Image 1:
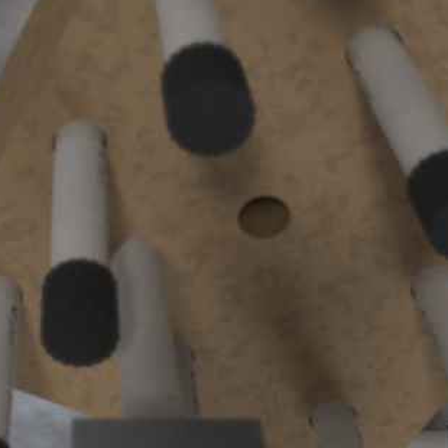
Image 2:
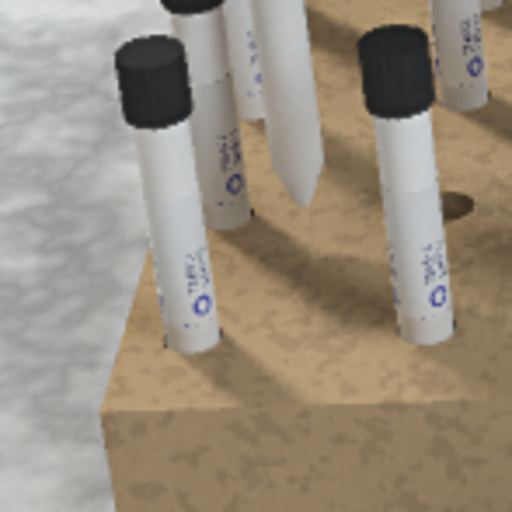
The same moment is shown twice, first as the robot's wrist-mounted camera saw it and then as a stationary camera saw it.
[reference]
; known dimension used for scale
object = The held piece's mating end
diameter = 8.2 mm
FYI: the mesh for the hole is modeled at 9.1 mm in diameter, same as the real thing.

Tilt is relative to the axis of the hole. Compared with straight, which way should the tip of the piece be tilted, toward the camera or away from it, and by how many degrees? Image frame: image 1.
Toward the camera, 3°
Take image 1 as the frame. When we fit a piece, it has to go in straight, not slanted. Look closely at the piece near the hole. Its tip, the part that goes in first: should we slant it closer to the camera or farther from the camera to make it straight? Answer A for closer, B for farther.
A
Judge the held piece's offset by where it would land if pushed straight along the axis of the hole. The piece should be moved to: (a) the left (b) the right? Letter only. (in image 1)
b
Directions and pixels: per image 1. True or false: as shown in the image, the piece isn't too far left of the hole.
False
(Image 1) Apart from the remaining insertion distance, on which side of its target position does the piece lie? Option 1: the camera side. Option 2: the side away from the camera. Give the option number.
1
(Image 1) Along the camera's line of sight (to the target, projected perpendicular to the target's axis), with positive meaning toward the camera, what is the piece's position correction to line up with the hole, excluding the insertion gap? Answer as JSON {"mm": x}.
{"mm": -4.5}
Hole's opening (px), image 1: (264, 217)
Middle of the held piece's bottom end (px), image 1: (133, 240)
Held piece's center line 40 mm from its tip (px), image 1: (151, 402)
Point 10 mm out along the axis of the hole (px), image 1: (273, 252)
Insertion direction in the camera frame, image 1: [0.01, -0.48, 0.88]
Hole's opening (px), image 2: (446, 206)
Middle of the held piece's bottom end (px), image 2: (303, 204)
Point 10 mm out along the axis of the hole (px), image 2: (440, 151)
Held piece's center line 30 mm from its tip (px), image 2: (280, 29)
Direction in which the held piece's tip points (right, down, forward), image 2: [0.10, 0.90, 0.41]
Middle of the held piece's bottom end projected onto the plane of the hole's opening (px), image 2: (308, 243)
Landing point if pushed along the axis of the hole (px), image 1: (132, 216)
